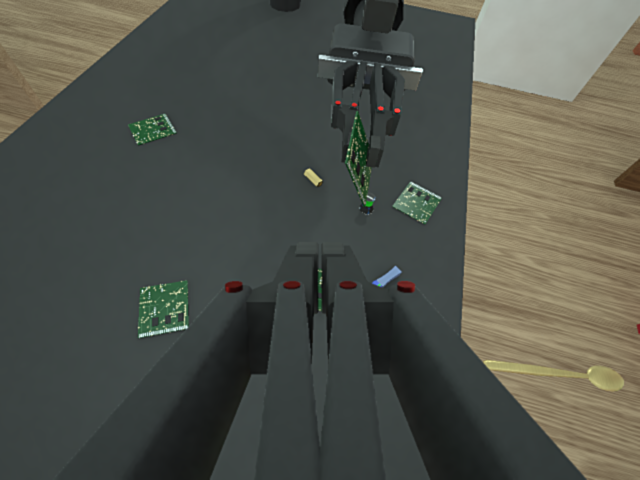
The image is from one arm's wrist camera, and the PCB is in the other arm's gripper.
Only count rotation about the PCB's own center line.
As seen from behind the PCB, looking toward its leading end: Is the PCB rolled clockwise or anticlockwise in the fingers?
clockwise
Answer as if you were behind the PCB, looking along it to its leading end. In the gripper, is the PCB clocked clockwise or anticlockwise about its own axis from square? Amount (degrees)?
clockwise, 25°
